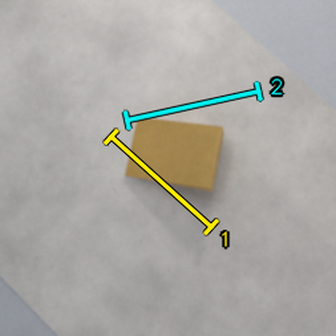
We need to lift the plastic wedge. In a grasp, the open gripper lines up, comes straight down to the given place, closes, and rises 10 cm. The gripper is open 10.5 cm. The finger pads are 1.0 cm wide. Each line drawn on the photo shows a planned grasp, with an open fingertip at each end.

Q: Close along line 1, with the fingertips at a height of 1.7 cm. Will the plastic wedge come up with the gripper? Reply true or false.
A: false
